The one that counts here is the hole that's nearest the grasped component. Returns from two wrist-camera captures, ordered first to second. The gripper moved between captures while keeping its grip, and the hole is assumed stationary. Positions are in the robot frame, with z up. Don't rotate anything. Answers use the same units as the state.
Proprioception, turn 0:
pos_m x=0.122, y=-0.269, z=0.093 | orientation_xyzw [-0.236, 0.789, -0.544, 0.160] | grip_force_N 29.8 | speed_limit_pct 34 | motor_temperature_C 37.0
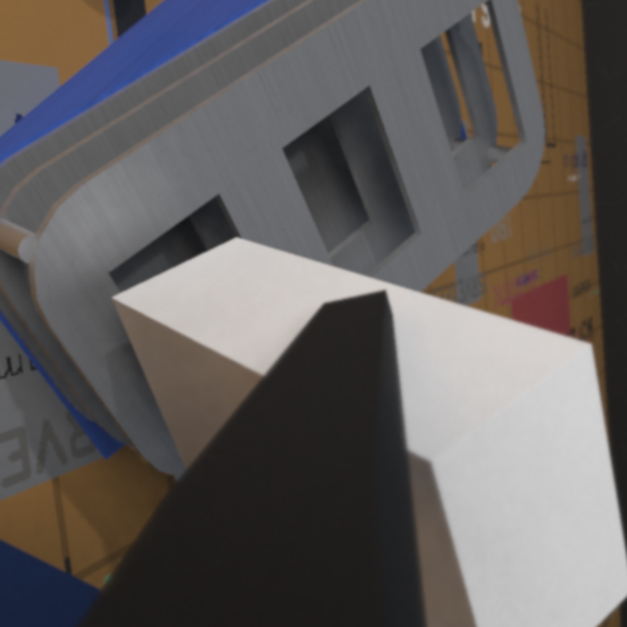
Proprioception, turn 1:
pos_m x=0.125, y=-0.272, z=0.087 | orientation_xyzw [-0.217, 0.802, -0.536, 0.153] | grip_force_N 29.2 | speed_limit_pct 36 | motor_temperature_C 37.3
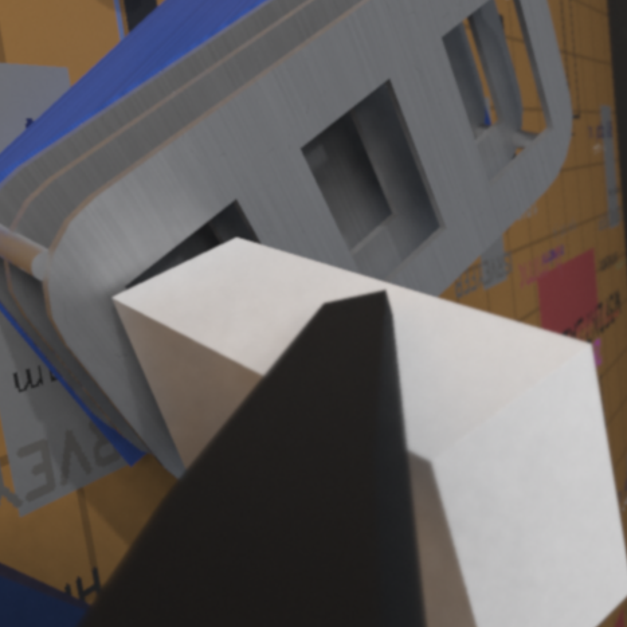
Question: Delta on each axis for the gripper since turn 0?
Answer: x=0.003, y=-0.003, z=-0.006
